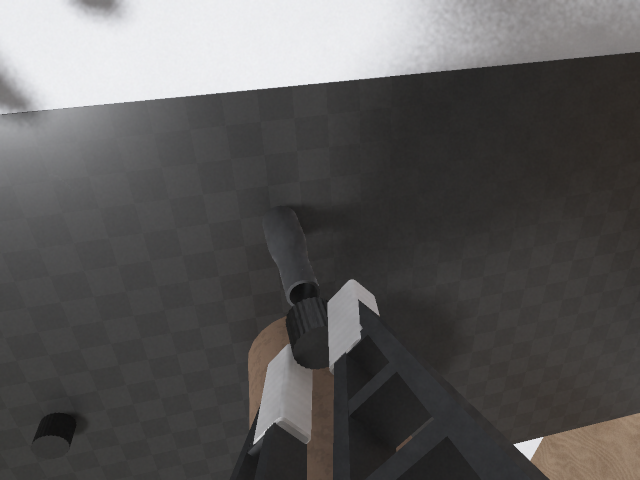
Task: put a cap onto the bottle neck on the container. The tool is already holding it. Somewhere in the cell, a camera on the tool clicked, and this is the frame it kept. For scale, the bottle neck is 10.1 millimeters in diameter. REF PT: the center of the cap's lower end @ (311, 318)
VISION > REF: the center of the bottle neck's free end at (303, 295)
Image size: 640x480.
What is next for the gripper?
It's lined up and straight, so slide it straight on.

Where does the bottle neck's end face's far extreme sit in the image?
(307, 308)

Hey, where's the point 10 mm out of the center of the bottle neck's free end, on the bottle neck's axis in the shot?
(310, 316)

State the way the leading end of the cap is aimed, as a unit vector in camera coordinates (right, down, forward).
[-0.22, -0.49, 0.85]

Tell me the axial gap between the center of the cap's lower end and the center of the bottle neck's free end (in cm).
1.1

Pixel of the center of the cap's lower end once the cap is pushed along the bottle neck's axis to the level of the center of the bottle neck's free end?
(303, 295)

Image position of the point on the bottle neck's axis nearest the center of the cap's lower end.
(311, 318)
